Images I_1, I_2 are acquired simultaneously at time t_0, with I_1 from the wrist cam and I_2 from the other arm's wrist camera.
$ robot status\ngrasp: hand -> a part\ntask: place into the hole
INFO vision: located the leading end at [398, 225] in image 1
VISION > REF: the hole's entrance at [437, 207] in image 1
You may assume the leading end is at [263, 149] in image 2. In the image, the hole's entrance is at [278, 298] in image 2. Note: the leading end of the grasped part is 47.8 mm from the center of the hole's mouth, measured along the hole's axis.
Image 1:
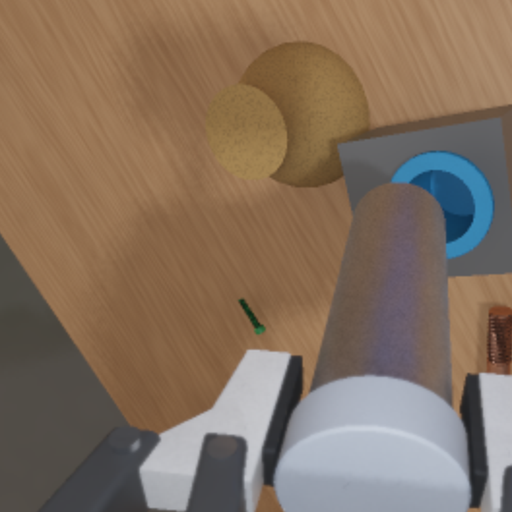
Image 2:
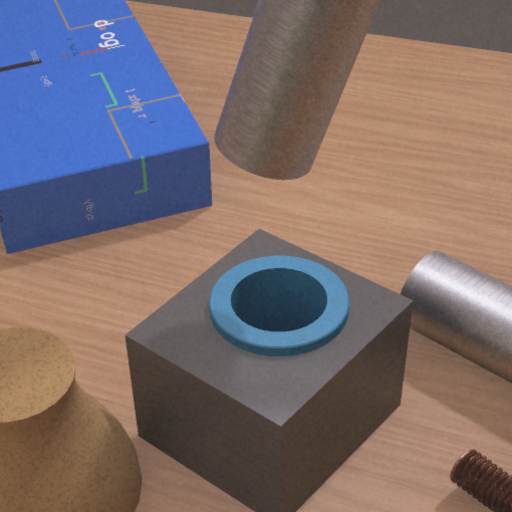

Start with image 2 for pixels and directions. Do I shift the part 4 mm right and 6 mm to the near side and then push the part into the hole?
No. Tilt the part's back end 18 deg left and 3 deg to the near side, pivoting on its leading end. Then make that move, and guide it straight in.
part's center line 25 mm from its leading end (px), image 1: [394, 269]
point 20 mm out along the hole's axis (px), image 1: [421, 223]
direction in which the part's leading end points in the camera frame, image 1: [0.07, -0.56, 0.83]
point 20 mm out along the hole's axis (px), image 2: [279, 245]
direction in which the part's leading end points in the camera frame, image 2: [-0.23, 0.71, 0.67]
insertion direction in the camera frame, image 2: [0.09, 0.71, 0.70]
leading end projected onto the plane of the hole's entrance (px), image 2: [264, 284]
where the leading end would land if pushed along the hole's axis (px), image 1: [440, 188]
